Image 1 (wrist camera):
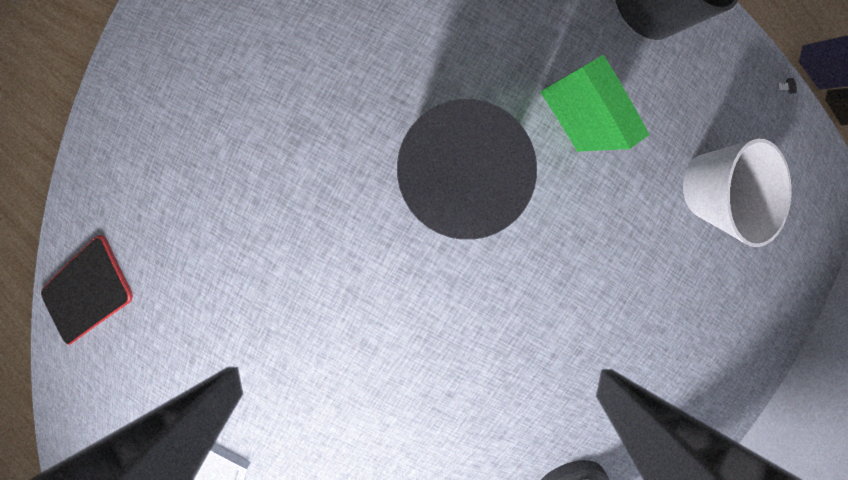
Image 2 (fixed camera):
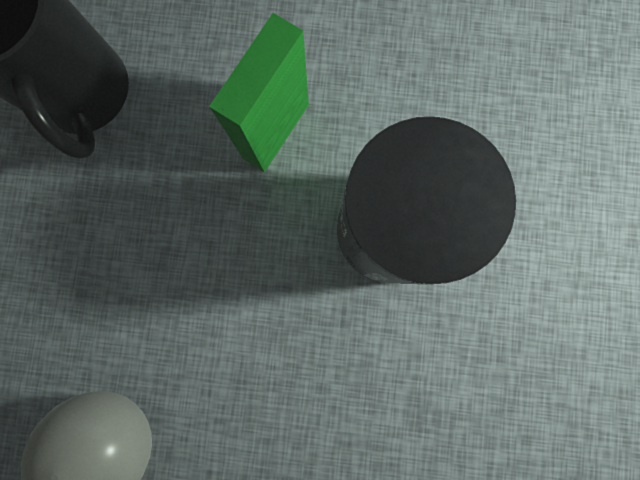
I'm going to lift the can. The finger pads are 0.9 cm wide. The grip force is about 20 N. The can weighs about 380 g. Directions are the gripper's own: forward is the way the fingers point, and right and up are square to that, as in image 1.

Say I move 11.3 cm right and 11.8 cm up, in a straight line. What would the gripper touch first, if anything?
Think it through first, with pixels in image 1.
Path of the gripper's tip: [419, 392] to [774, 6]
Height above the table: 22.7 cm to 22.7 cm
Nothing is in the way.
Answer: Nothing

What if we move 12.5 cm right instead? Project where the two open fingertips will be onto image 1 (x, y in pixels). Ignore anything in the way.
[672, 373] and [835, 336]

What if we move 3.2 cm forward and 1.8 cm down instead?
[283, 379] and [555, 381]
